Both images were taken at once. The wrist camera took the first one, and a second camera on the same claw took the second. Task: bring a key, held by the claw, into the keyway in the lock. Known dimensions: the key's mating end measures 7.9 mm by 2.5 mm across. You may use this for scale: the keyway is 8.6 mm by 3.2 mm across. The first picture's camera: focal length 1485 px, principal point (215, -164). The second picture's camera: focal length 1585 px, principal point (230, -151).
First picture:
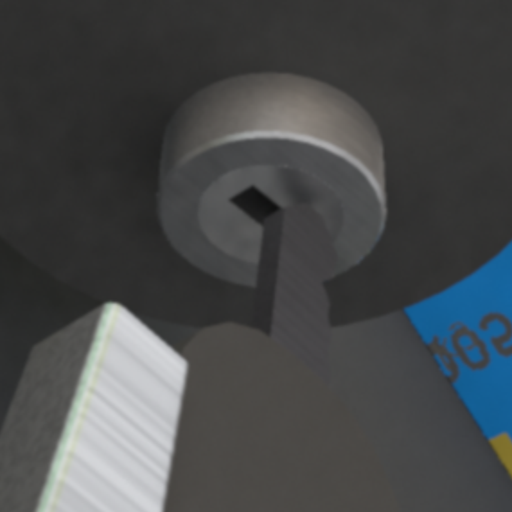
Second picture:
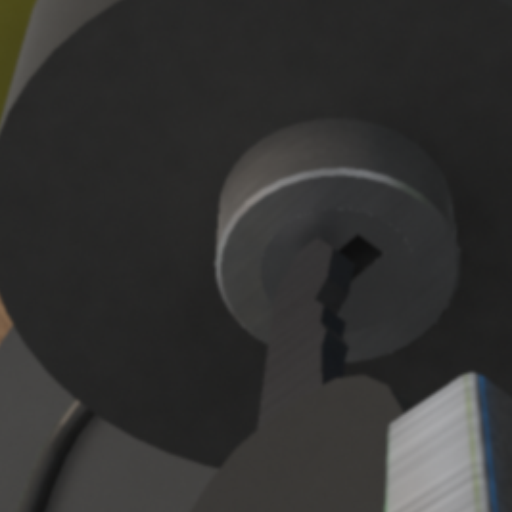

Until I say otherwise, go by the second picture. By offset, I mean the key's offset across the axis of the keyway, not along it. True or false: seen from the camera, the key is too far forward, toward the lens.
True

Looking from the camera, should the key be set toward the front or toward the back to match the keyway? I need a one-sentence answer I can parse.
It should be set toward the back.

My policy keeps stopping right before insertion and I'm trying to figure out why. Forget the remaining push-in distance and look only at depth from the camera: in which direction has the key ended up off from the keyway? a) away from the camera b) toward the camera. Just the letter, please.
b

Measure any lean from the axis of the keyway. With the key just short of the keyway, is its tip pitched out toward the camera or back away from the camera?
Out toward the camera

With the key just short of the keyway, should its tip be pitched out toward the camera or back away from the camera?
Back away from the camera

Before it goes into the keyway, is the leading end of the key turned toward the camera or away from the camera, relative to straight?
toward

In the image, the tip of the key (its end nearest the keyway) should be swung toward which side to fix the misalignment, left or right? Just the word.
left

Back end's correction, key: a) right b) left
a

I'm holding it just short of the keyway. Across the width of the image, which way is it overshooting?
To the left.

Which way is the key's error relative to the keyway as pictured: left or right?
Left
